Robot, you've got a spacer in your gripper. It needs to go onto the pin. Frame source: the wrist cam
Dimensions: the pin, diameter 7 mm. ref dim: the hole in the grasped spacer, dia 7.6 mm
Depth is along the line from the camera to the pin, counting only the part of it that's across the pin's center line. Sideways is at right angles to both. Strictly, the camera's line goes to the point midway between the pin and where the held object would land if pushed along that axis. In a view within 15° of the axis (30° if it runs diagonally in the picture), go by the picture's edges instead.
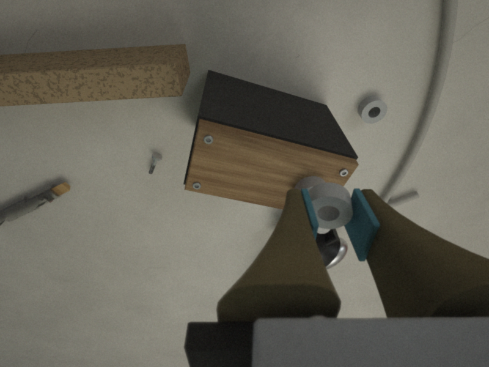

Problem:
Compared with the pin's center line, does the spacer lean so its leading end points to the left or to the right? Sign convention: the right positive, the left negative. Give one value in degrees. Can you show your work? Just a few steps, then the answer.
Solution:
Leading end at [327, 198]
10 mm back along its center line: [328, 218]
If it were straight, that would be at [335, 218]
The difference has a component of 6.1 px to the left
At about 2.99 px/mm, that's 6.1 / 2.99 = 2.0 mm
Its back end leans asin(2.0 / 10) = 12° that way, so its leading end points to the right
=> +12
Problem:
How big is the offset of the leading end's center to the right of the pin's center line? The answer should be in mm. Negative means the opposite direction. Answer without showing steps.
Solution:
+5.5
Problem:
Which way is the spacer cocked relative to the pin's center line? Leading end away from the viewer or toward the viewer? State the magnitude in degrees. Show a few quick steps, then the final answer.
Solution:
If it were straight, the spacer would be seen about 47° from end-on
It's seen about 42° from end-on
Its back end leans 47 - 42 = 5° toward the viewer, so its leading end points away from the viewer
=> 5° away
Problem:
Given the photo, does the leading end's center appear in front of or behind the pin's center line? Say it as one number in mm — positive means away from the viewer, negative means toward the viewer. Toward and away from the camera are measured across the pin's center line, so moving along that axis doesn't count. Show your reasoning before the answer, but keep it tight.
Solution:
Leading end at [327, 198], pin at [323, 229]
Gap along the axis ≈ 2.4 mm
Pushed straight on, it lands at [326, 194]
Its miss has a component of 32.9 px toward the viewer
Scale that way ≈ 1.64 px/mm
Offset = 32.9 / 1.64 = 20.1 mm
=> -20.1
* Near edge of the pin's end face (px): [321, 225]
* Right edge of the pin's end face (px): [329, 227]
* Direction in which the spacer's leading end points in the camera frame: [0.20, -0.63, 0.75]
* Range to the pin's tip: 12.3 cm
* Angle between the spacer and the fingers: 12°
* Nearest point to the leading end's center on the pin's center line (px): [324, 233]
